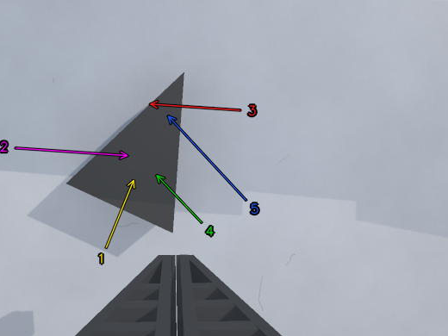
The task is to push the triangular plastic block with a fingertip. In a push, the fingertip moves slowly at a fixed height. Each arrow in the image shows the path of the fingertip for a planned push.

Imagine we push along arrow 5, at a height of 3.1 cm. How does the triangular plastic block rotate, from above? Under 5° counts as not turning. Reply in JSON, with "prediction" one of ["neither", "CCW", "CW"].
{"prediction": "CCW"}
